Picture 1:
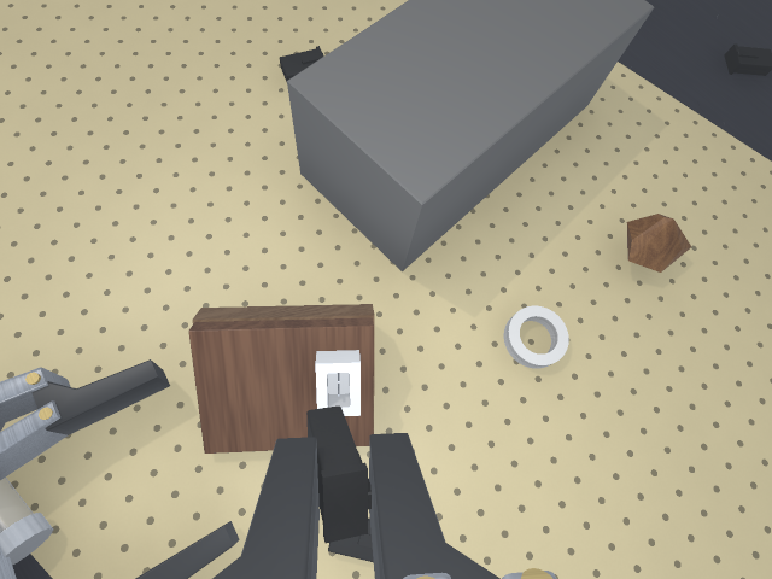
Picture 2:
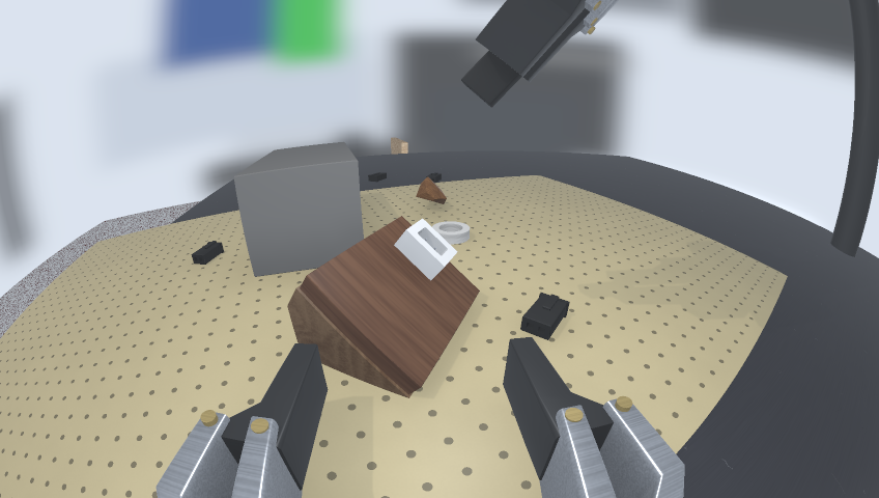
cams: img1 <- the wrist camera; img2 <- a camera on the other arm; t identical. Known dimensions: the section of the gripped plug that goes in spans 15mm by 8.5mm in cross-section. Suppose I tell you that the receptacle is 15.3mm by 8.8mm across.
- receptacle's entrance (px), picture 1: (338, 390)
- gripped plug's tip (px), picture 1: (324, 433)
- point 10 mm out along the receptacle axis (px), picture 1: (338, 404)
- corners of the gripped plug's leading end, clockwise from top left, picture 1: (306, 409), (341, 404), (342, 455), (308, 461)
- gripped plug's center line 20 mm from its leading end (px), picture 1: (341, 490)
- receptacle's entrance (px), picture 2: (433, 241)
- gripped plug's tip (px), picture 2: (476, 93)
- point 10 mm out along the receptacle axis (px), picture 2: (445, 227)
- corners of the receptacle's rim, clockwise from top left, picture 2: (417, 233), (425, 226), (448, 249), (441, 256)
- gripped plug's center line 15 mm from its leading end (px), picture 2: (502, 66)
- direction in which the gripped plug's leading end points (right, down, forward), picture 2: [-0.65, 0.66, 0.36]
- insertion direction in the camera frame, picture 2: [-0.58, 0.62, 0.54]
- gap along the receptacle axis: 63.7 mm
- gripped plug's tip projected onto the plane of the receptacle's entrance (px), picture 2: (390, 205)
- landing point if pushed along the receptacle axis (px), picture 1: (329, 330)
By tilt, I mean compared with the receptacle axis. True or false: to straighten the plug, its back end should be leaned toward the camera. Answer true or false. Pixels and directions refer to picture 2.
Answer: true
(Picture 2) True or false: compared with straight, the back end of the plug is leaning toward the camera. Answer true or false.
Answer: false
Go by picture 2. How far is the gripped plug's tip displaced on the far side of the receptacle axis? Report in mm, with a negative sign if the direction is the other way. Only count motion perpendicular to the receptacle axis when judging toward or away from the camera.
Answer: 1.1
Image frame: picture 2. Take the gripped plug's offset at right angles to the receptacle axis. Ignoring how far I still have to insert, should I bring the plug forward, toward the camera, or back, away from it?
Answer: I should bring it forward.
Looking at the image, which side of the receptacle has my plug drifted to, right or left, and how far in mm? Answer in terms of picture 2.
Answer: Left, 25.7 mm
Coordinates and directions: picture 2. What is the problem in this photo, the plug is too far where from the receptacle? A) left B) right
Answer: A
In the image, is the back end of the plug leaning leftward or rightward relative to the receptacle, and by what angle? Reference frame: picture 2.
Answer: Rightward, 3°
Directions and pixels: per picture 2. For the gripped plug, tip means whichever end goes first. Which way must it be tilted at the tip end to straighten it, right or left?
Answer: right
